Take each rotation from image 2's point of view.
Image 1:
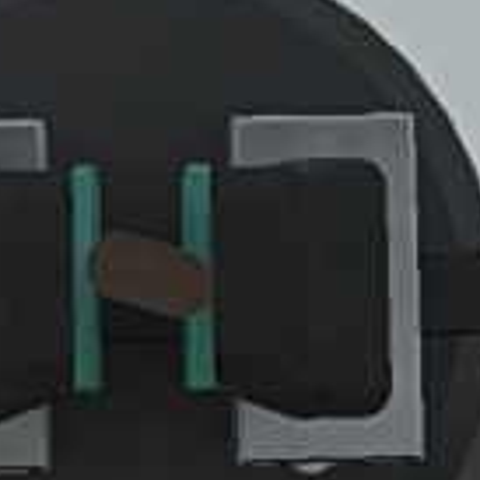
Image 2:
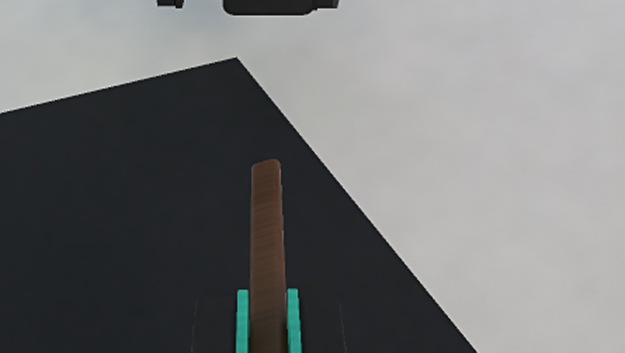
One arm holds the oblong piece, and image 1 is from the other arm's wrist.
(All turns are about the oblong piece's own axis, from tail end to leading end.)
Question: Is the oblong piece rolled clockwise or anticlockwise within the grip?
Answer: Anticlockwise
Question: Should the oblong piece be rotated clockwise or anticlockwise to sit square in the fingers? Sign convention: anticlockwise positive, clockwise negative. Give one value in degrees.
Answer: -19
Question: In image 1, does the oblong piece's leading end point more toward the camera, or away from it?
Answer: Toward
